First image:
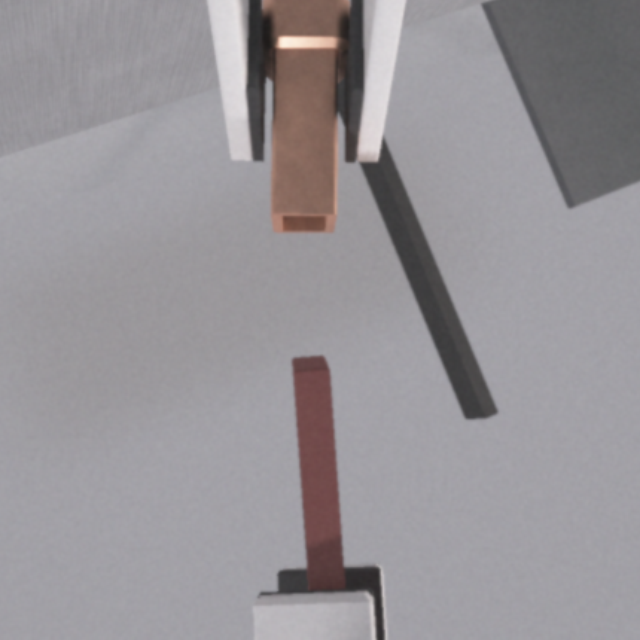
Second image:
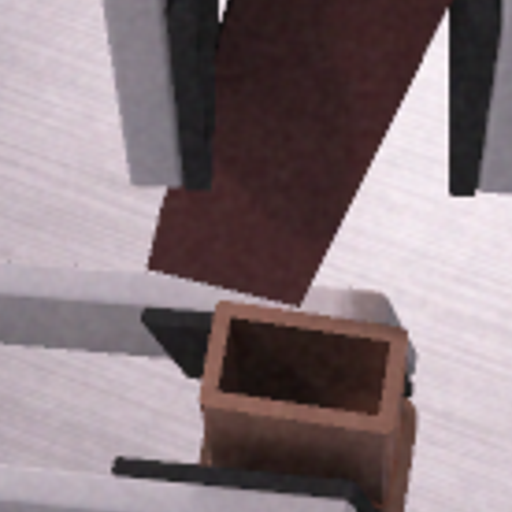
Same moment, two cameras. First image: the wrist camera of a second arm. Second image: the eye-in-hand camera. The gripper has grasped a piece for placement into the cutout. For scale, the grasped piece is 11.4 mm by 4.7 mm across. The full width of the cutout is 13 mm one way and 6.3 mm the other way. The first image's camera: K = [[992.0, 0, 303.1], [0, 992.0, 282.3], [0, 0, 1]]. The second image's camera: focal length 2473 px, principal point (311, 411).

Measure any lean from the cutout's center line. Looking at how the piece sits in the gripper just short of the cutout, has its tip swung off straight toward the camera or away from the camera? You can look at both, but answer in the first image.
Its tip has swung 11° toward the camera.

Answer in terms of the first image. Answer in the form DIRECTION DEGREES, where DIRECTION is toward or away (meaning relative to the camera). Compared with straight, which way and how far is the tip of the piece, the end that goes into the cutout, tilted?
toward 11

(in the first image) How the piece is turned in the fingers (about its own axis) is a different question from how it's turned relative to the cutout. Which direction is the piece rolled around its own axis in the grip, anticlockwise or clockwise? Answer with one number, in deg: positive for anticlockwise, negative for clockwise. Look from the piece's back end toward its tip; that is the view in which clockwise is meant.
-10

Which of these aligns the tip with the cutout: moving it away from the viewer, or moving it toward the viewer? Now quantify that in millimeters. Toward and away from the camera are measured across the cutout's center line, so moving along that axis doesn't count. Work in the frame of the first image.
Away, 5.4 mm

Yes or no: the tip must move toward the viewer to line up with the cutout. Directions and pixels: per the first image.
No

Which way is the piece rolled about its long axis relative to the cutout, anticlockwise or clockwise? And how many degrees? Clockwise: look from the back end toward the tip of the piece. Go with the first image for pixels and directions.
Clockwise, 2 degrees

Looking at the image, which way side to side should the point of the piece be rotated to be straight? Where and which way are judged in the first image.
Right

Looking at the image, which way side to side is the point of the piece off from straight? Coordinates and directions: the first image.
Left
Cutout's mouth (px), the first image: (303, 223)
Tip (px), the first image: (310, 361)
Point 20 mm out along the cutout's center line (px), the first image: (302, 364)
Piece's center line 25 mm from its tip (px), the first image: (322, 543)
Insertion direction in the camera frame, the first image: [0.01, -0.99, 0.11]
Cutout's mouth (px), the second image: (304, 366)
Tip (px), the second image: (229, 261)
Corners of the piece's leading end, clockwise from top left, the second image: (159, 212), (311, 251), (299, 309), (145, 271)
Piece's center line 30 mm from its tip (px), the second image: (303, 75)
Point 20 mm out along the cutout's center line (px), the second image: (300, 284)
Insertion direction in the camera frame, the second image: [0.01, 0.28, 0.96]
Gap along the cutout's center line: 19.8 mm
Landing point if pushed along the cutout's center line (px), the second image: (239, 344)
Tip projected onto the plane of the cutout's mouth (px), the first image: (311, 217)
